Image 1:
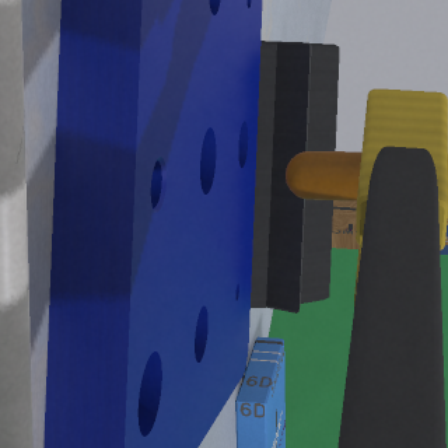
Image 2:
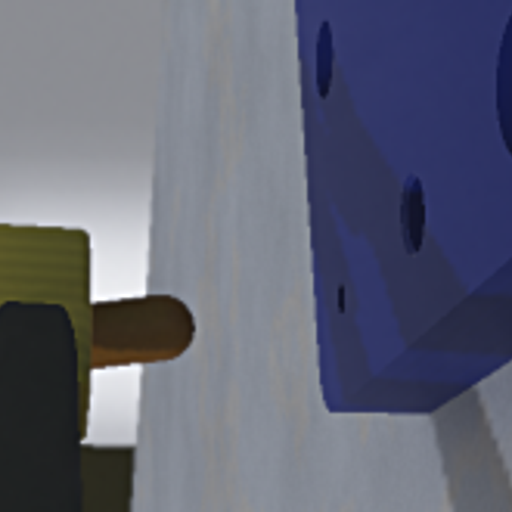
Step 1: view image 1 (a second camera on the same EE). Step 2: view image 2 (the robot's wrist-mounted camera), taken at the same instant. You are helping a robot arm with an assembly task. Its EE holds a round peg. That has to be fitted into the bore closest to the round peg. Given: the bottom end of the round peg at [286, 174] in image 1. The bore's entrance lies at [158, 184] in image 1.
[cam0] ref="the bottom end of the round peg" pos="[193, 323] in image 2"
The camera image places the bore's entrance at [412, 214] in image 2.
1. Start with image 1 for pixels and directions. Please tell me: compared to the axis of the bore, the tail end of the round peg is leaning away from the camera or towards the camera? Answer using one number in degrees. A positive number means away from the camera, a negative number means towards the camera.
-8
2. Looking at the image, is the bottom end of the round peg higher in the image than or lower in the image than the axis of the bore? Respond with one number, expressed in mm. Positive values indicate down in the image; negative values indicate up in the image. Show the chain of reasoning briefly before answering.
Leading end at [286, 174], bore at [158, 184]
Gap along the axis ≈ 22.7 mm
Pushed straight in, it lands at [139, 166]
Its miss has a component of 16.7 px up in the image
Scale that way ≈ 6.43 px/mm
Offset = 16.7 / 6.43 = 2.6 mm
Answer: -2.6
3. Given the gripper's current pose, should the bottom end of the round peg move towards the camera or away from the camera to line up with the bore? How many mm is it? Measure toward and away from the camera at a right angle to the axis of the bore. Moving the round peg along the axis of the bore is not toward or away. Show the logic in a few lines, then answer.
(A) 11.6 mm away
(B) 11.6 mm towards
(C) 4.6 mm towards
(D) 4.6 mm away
Image 1: leading end at [286, 174], bore at [158, 184]
Image 2: leading end at [193, 323], bore at [412, 214]
Let g be the gap along the axis, d the offset away from image 1's camera, and s the offset downward in image 1
s ≈ -2.6 mm
In image 1 it looks 18.6 mm out along the axis: 0.96 g + 0.27 d = 18.6
In image 2 it looks 11.9 mm across the axis (down is positive): -0.98 d - 0.19 s = 11.9
Solving: g = 22.6 mm, d = -11.6 mm
Answer: A
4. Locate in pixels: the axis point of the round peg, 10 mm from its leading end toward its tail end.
[352, 176]
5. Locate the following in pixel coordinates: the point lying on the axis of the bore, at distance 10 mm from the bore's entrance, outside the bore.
[219, 187]
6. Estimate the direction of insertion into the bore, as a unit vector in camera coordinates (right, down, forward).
[-0.99, -0.04, 0.11]
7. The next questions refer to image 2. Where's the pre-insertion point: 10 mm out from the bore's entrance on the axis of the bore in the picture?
[316, 213]
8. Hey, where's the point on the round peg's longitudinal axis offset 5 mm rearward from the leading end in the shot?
[147, 329]
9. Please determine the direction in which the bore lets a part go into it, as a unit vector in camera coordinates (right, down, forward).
[1.00, 0.01, -0.06]
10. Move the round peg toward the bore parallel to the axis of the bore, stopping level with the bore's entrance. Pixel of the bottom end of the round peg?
[411, 327]
